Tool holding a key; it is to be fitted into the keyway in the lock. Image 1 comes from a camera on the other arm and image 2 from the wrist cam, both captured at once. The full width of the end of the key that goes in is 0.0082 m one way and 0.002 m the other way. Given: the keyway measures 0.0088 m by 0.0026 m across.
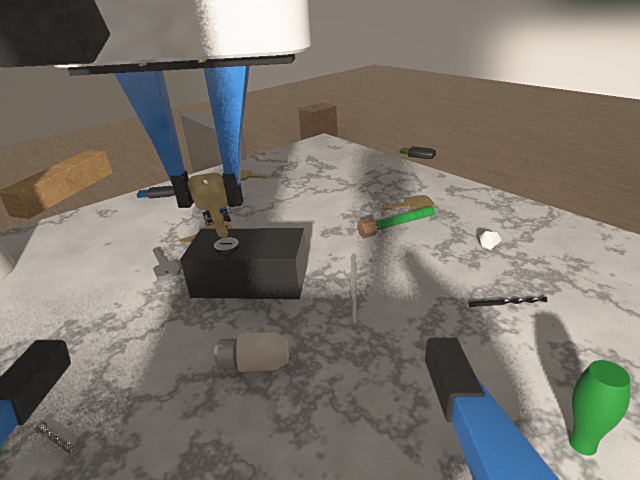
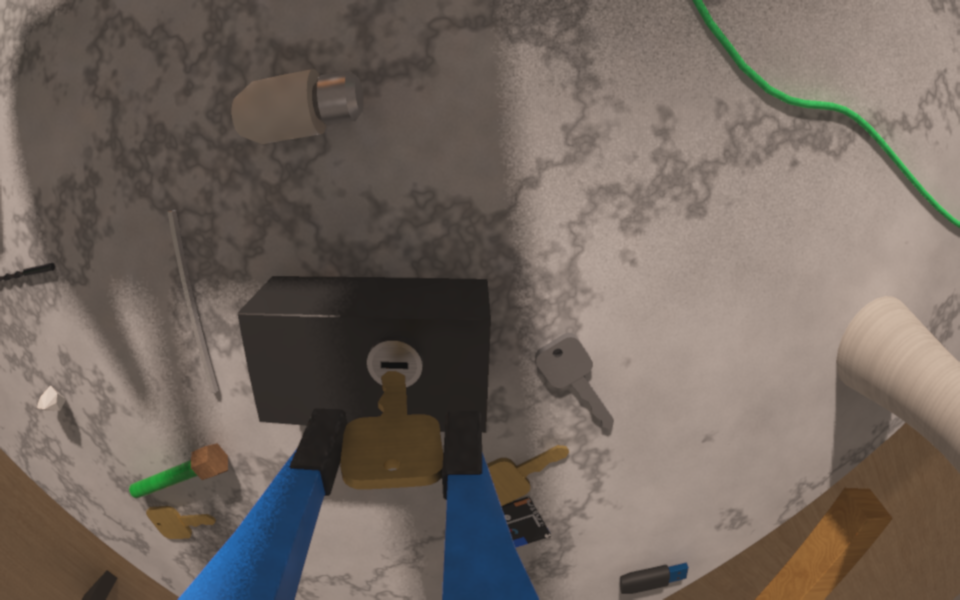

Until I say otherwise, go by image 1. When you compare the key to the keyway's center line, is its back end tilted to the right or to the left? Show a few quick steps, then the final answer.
Tip at (225, 237)
30 mm back along its center line: (211, 200)
If it were straight, that would be at (217, 199)
The difference has a component of 5.6 px to the left
At about 1.51 px/mm, that's 5.6 / 1.51 = 3.7 mm
Its back end leans asin(3.7 / 30) = 7° that way, so its tip points to the right
Answer: Left

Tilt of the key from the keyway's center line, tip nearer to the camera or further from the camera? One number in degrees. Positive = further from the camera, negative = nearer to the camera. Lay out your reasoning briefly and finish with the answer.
Tip at (225, 237)
30 mm back along its center line: (211, 200)
If it were straight, that would be at (217, 199)
The difference has a component of 0.9 px further from the camera
At about 0.6 px/mm, that's 0.9 / 0.6 = 1.5 mm
Its back end leans asin(1.5 / 30) = 3° that way, so its tip points nearer to the camera
Answer: -3
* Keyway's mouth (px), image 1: (226, 243)
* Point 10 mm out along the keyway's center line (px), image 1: (223, 231)
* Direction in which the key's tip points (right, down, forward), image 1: [0.20, 0.85, 0.49]
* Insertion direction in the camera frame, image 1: [0.06, 0.86, 0.51]
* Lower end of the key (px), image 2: (391, 373)
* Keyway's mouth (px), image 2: (394, 365)
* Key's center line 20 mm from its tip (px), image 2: (391, 411)
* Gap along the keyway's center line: 5.0 mm
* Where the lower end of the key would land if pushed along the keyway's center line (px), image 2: (393, 365)
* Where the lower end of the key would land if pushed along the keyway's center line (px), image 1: (226, 243)

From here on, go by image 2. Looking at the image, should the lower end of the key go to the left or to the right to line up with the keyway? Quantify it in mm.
Right, 0.2 mm

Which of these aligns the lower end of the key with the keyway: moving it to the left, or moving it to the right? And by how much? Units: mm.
Right, 0.2 mm
